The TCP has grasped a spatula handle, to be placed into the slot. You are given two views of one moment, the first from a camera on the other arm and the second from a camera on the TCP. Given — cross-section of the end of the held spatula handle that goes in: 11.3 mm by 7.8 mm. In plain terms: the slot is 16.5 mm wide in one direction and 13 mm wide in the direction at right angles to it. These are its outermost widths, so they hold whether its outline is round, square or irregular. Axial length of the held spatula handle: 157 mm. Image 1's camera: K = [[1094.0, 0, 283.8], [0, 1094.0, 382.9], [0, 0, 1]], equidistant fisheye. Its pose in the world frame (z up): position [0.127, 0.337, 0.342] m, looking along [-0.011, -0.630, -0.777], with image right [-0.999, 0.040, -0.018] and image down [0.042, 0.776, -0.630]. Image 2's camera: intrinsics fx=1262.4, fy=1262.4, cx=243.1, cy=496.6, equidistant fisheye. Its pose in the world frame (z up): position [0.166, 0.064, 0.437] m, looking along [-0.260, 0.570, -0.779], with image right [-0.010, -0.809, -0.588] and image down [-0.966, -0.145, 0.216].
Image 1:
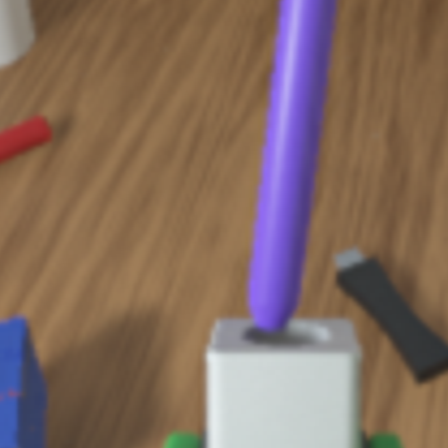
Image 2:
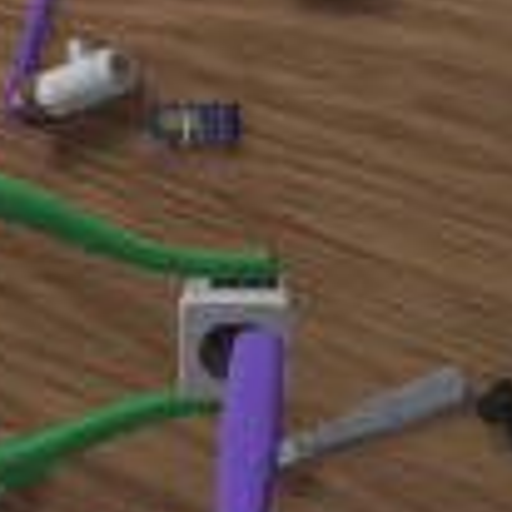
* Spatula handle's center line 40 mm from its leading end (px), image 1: (301, 66)
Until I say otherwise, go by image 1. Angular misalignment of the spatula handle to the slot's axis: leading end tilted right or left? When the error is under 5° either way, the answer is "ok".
Left
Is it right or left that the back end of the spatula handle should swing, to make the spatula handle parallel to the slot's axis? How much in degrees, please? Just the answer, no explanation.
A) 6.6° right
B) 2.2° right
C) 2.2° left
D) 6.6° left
D
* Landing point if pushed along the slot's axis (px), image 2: (259, 342)
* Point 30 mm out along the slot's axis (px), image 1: (285, 135)
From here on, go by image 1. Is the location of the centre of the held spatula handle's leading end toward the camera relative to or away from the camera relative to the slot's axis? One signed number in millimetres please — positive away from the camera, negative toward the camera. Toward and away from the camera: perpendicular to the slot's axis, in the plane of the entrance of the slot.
5.0
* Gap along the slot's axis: 0.5 mm
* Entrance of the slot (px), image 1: (285, 334)
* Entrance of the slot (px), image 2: (236, 352)
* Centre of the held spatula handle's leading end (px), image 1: (271, 324)
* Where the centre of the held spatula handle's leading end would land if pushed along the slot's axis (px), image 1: (271, 327)
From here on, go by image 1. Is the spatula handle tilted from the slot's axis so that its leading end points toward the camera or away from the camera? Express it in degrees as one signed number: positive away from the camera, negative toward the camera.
2.2
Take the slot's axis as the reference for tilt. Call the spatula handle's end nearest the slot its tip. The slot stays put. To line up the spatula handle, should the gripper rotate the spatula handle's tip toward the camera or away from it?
Rotate the tip 2.2° toward the camera.
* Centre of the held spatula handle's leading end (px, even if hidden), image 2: (259, 342)
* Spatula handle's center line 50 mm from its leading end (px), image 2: (251, 423)
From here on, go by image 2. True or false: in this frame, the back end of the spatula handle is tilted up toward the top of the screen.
False
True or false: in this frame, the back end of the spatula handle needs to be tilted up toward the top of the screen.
True
